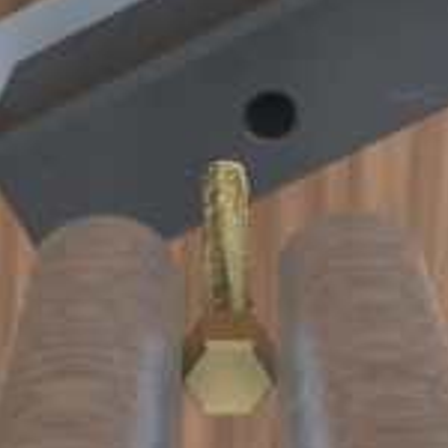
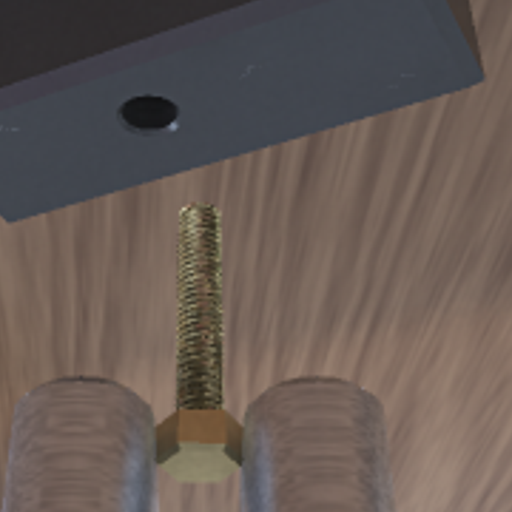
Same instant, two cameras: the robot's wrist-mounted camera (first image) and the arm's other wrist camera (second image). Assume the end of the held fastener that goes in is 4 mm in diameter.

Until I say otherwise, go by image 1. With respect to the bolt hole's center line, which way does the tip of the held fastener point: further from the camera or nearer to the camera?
Nearer
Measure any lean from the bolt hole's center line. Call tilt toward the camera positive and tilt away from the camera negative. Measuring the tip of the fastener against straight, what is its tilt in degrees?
+3°
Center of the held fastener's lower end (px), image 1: (225, 177)
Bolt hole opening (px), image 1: (270, 118)
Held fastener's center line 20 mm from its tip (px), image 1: (227, 338)
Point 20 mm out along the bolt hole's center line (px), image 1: (283, 231)
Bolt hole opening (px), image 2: (149, 116)
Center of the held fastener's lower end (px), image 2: (199, 214)
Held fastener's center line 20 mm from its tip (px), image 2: (200, 417)
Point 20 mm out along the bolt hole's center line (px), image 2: (142, 297)
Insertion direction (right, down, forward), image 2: [0.00, -0.75, 0.66]
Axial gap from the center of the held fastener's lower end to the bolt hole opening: 0.0114 m
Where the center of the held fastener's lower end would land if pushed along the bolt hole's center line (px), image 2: (199, 116)
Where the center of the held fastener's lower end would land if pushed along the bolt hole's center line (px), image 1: (224, 118)
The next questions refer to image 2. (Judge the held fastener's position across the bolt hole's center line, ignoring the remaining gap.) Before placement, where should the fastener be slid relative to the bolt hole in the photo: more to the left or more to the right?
It should be slid more to the left.
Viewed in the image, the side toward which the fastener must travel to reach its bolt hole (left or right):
Left
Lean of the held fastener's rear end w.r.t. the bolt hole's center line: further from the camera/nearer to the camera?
Nearer
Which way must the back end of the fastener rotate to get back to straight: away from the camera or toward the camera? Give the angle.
Away from the camera, 3°
